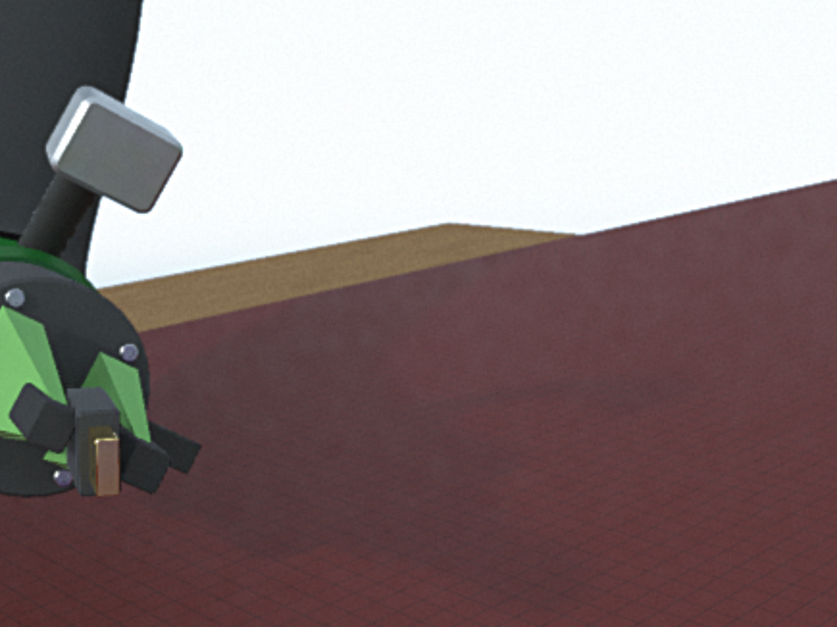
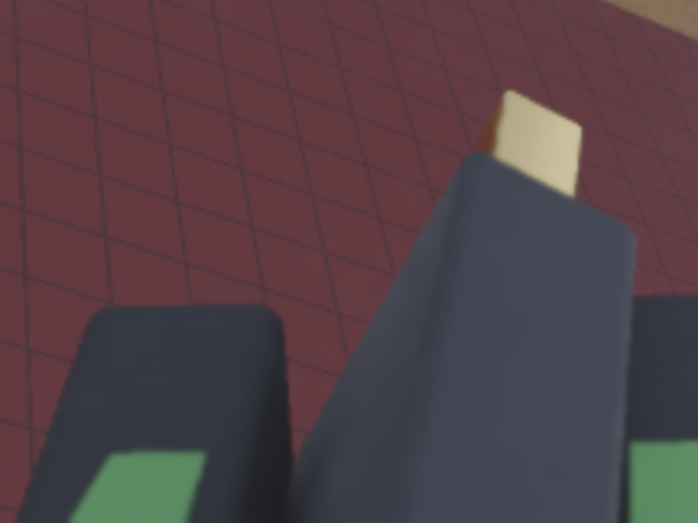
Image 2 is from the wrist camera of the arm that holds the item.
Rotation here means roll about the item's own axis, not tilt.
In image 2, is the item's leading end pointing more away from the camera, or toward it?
away
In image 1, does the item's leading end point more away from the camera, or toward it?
toward
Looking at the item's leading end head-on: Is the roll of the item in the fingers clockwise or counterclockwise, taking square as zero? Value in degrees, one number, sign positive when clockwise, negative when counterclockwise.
-29
